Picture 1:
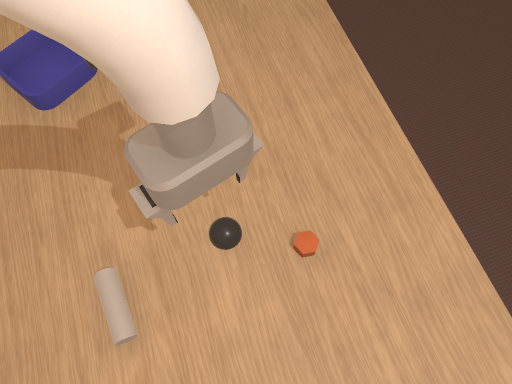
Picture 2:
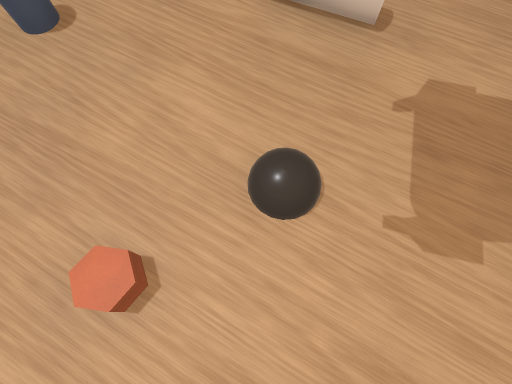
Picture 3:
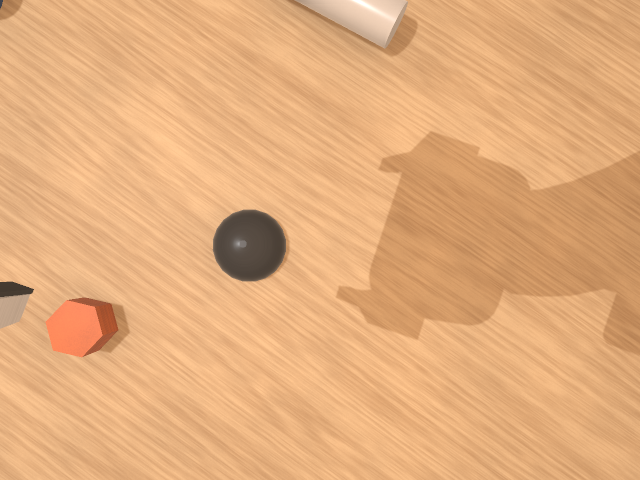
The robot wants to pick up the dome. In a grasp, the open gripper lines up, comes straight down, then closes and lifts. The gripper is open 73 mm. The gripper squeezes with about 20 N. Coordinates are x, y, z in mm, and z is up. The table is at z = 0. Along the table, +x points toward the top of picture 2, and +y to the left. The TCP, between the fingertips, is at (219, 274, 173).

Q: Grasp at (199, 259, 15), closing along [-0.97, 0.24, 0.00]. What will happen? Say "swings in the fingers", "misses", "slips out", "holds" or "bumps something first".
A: slips out
